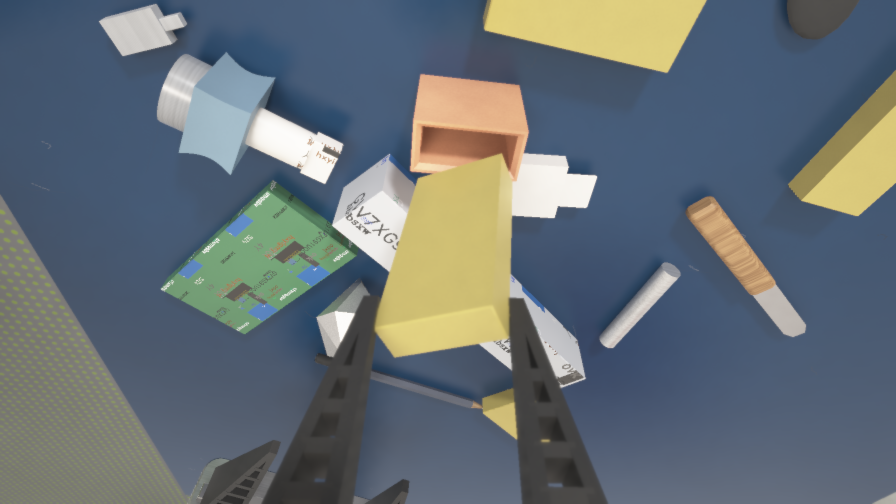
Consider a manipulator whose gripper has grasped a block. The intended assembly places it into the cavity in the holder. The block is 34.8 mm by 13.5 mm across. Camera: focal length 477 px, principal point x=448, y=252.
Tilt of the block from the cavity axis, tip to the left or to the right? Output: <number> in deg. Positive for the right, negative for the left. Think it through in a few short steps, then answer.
Tip at x=465, y=179
50 mm back along its center line: x=450, y=264
If it were straight, that would be at x=465, y=270
The difference has a component of 14.5 px to the left
At about 3.16 px/mm, that's 14.5 / 3.16 = 4.6 mm
Its tail end leans asin(4.6 / 50) = 5° that way, so its tip points to the right
So: 5
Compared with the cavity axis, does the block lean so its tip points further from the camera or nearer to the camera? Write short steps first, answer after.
If it were straight, the block would be seen about 35° from end-on
It's seen about 33° from end-on
Its tail end leans 35 - 33 = 2° nearer to the camera, so its tip points further from the camera
So: Further
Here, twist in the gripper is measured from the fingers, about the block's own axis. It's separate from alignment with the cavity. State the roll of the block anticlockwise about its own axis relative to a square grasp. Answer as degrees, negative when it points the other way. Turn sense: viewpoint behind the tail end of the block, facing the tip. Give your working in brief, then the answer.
Across its tip, its midline runs from x=426, y=190 to x=506, y=168
Square in the fingers, that would run from x=422, y=177 to x=507, y=182
So it's rolled about 23° anticlockwise
So: 23
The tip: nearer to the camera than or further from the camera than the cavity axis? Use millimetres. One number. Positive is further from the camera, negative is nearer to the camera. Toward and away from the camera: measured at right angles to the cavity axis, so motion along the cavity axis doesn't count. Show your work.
Tip at x=465, y=179, cavity at x=467, y=152
Gap along the axis ≈ 9.8 mm
Pushed straight in, it lands at x=464, y=166
Its miss has a component of 13.7 px further from the camera
Scale that way ≈ 2.13 px/mm
Offset = 13.7 / 2.13 = 6.4 mm
So: 6.4
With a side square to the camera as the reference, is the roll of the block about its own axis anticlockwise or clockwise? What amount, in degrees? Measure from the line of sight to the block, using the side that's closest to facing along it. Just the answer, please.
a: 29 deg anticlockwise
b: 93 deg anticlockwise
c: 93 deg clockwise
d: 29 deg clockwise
a
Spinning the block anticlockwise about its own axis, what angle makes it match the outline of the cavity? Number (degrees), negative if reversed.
-28
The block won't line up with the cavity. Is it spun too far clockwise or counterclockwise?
It's spun 28° too far counterclockwise.
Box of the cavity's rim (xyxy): [418, 128, 518, 174]
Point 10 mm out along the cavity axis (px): x=467, y=166
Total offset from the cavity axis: 6.5 mm
